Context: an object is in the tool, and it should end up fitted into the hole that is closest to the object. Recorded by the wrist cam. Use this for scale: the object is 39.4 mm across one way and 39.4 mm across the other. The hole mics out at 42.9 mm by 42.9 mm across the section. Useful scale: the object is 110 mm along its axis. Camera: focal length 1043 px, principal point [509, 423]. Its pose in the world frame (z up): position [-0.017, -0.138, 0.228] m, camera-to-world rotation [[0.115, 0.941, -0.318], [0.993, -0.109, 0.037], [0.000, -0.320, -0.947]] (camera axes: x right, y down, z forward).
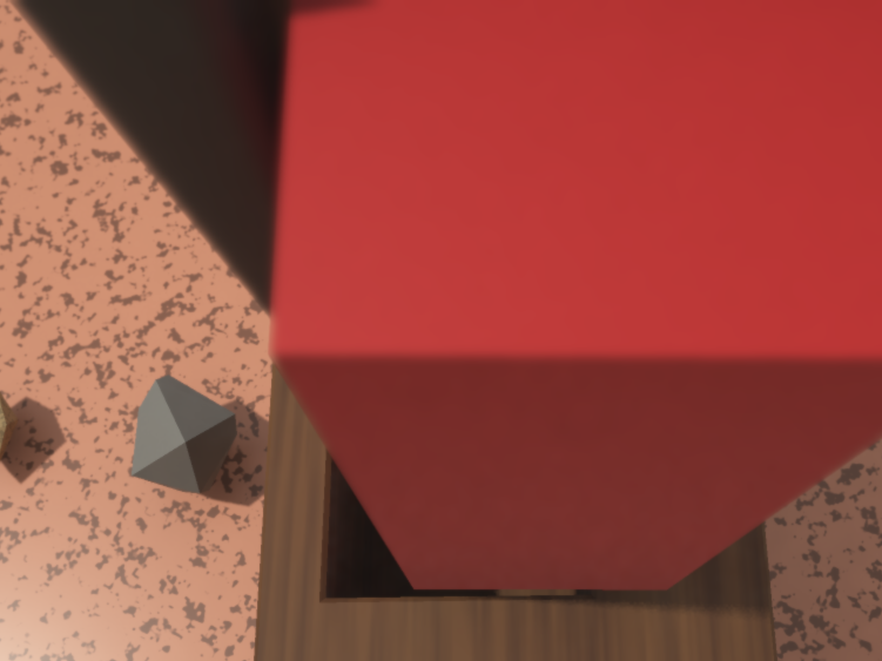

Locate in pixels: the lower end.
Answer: [539, 466]

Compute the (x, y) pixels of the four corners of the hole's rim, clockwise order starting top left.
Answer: [335, 350], [582, 347], [591, 593], [324, 597]

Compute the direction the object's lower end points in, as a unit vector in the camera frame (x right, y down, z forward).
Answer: [-0.02, 0.27, 0.96]

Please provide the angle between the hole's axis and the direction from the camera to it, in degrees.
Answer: 16 deg

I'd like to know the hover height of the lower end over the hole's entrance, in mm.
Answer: 6.7 mm

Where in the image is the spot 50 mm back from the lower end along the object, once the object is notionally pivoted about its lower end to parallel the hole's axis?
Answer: [551, 344]

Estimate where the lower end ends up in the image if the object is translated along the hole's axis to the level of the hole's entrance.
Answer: [538, 477]

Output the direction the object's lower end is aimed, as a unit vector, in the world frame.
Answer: [-0.06, -0.01, -1.00]

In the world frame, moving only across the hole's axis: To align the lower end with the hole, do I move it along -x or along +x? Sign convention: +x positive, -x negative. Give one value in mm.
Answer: -3.3

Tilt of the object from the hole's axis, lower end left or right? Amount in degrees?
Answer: left, 1 deg

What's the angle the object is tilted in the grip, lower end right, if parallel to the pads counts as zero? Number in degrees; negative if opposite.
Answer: -1

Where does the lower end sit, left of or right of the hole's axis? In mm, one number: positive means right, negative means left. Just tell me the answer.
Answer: 13.3

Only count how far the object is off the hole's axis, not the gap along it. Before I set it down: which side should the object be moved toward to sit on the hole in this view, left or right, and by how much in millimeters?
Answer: Left, 13.3 millimeters

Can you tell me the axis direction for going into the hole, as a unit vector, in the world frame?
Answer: [0.00, 0.00, -1.00]

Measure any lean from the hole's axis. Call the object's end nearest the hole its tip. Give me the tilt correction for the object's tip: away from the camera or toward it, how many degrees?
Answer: Toward the camera, 3°

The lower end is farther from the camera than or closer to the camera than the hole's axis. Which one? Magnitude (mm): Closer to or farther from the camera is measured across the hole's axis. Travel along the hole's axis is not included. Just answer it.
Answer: closer, 2.2 mm

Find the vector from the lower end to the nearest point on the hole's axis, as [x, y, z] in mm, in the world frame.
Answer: [-3.3, -13.1, 0.0]

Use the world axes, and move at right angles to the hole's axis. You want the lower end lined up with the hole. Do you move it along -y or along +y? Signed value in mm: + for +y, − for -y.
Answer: -13.1
